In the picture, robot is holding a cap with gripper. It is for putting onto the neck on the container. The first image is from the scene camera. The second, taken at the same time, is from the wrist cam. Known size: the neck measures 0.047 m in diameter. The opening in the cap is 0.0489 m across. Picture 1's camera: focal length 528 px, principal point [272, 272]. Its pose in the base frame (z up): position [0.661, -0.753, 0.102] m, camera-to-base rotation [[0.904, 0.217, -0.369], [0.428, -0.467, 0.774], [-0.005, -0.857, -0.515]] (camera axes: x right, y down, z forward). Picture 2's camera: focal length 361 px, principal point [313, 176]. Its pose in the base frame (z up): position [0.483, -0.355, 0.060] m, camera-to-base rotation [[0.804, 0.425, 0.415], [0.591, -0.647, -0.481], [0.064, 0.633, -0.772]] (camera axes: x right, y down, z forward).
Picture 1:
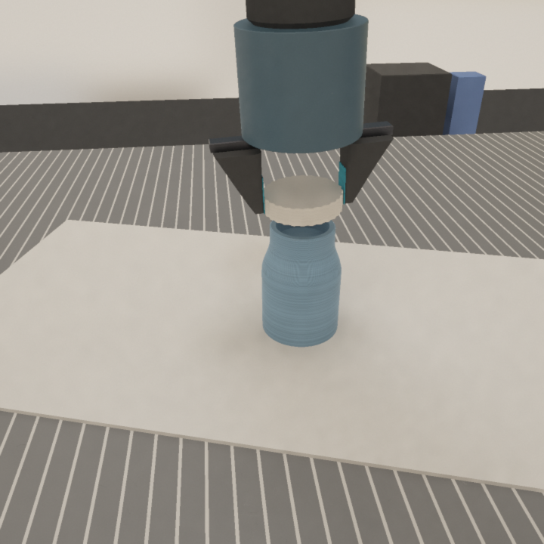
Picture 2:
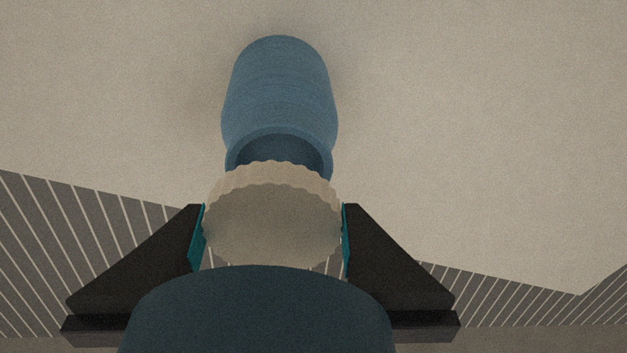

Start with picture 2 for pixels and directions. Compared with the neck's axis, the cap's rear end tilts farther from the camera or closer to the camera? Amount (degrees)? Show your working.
Leading end at [274, 211]
10 mm back along its center line: [273, 230]
If it were straight, that would be at [274, 229]
The difference has a component of 0.6 px farther from the camera
At about 1.75 px/mm, that's 0.6 / 1.75 = 0.3 mm
Its rear end leans asin(0.3 / 10) = 2° that way, so its leading end points closer to the camera
So: Farther, 2°
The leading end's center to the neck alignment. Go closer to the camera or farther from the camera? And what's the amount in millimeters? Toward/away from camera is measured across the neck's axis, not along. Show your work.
Picture 2: leading end at [274, 211], neck at [279, 171]
Picture 1: leading end at [302, 207], neck at [302, 224]
Let g be the gap along the axis, d the offset away from picture 2's camera, and s the offset to the right in picture 2
s ≈ -1.7 mm
In picture 2 it looks 16.5 mm out along the axis: 0.62 g + 0.78 d + 0.01 s = 16.5
In picture 1 it looks 11.7 mm out along the axis: 0.9 g - 0.43 d + 0.08 s = 11.7
Solving: g = 16.9 mm, d = 7.8 mm
So: Closer, 7.8 mm
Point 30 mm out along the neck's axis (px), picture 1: [303, 185]
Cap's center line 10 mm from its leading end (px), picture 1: [302, 194]
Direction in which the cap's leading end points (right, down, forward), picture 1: [0.04, 0.84, 0.55]
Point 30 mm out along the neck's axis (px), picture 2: [279, 221]
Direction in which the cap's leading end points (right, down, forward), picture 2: [-0.02, -0.66, 0.75]
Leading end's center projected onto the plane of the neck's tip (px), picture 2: [275, 184]
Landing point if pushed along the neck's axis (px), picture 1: [302, 229]
